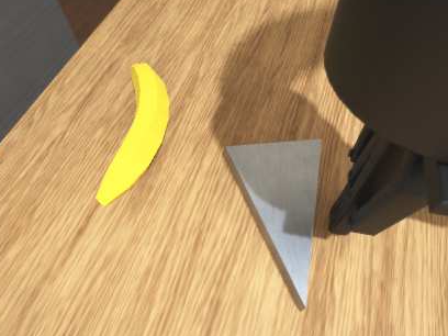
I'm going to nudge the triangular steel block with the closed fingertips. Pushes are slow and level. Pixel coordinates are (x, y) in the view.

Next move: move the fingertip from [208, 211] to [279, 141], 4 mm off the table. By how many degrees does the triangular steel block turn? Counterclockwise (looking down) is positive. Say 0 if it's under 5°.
-42
